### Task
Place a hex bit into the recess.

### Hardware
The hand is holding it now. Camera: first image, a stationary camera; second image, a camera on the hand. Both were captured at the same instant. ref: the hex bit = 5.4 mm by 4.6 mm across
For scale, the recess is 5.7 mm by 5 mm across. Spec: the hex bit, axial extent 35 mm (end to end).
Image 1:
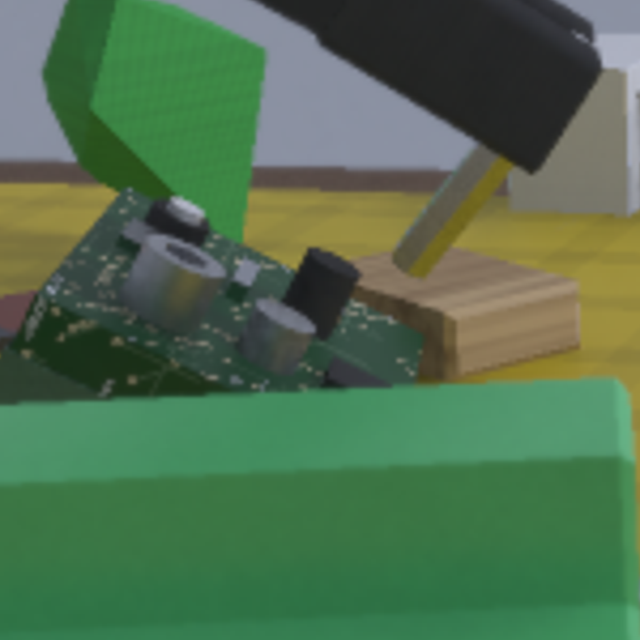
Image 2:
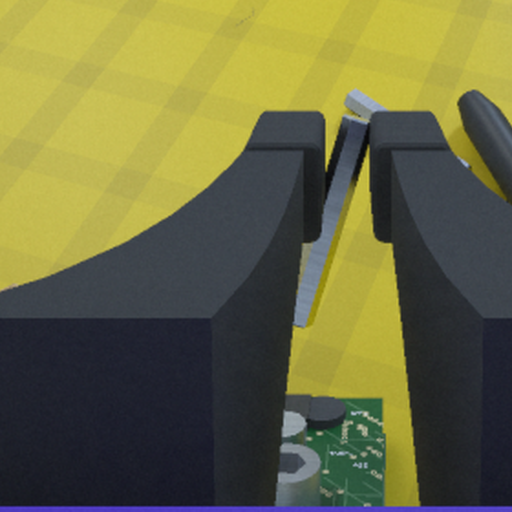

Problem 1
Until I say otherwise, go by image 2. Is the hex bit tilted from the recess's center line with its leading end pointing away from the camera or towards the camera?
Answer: Towards
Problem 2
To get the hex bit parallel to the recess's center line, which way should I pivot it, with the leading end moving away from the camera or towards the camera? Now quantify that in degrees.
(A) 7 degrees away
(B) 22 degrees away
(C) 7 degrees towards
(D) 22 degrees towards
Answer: A
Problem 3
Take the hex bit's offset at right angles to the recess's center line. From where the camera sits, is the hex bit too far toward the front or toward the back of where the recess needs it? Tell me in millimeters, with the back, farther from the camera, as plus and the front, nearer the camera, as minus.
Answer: +22.6 mm
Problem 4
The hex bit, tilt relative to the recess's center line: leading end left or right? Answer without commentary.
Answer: Left
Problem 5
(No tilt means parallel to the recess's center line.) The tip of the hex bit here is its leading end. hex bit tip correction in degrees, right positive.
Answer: 18
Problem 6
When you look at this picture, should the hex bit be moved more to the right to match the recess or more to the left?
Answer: left
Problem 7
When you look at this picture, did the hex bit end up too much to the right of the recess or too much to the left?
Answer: right
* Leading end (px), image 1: (408, 264)
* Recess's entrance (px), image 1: (186, 255)
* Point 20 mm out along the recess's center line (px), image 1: (263, 101)
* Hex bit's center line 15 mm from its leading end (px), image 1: (480, 172)
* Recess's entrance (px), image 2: (286, 462)
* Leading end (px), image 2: (296, 322)
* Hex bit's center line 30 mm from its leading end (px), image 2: (351, 145)
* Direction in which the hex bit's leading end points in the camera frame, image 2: [-0.29, 0.95, 0.08]
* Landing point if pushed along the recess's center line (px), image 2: (297, 382)
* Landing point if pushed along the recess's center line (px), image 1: (366, 344)
